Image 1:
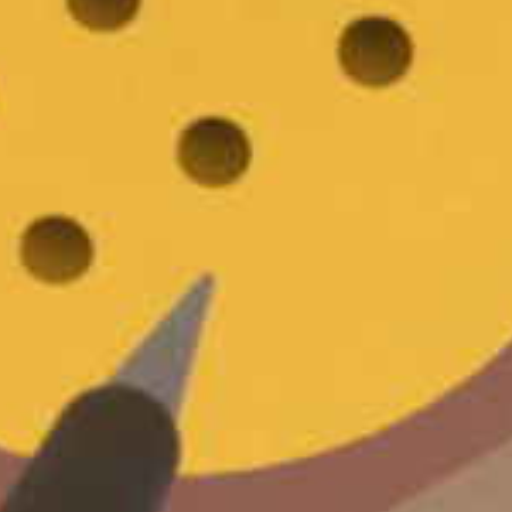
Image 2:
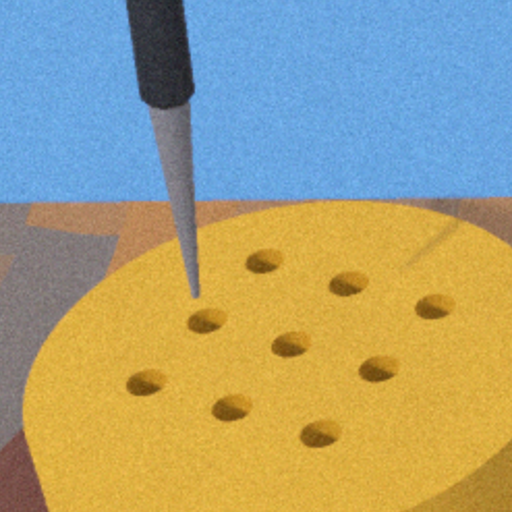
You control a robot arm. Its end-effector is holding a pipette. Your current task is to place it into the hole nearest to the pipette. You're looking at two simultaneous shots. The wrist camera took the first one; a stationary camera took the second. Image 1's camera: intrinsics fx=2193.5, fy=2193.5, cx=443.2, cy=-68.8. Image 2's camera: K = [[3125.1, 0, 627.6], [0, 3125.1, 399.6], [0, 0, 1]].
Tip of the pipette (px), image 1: (207, 280)
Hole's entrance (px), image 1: (213, 152)
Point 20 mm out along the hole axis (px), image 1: (186, 242)
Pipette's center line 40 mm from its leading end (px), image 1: (93, 489)
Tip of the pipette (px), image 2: (196, 296)
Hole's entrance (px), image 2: (232, 407)
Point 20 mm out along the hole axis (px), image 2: (205, 304)
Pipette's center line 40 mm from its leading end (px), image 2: (161, 52)
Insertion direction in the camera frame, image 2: [0.11, 0.76, 0.64]
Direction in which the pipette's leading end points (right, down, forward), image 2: [0.04, 0.83, 0.56]
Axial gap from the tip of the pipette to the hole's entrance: 23.4 mm
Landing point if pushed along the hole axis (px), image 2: (227, 418)
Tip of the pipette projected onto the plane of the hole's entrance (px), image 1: (236, 169)
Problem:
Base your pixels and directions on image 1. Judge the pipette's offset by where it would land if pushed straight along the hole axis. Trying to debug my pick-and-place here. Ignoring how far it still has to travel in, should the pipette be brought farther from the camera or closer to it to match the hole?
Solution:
Closer
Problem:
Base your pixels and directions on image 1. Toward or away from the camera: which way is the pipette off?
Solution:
Away from the camera
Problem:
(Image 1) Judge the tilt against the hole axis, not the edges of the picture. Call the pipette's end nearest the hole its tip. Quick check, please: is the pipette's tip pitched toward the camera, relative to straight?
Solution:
No
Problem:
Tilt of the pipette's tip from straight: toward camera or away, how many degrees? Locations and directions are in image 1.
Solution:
Away, 5°
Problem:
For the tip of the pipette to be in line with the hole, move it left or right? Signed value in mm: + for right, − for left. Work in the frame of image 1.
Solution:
-2.3
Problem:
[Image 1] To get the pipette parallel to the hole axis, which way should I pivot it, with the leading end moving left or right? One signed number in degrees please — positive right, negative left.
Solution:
-5
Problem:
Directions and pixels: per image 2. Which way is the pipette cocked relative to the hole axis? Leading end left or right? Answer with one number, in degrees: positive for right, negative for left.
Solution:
-5
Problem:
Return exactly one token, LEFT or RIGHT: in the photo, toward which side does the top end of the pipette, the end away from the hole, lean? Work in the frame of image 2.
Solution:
RIGHT
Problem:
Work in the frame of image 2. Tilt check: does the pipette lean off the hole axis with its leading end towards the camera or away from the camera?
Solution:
Towards
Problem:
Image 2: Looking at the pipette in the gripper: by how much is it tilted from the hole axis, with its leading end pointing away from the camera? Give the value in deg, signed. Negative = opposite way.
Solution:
-4
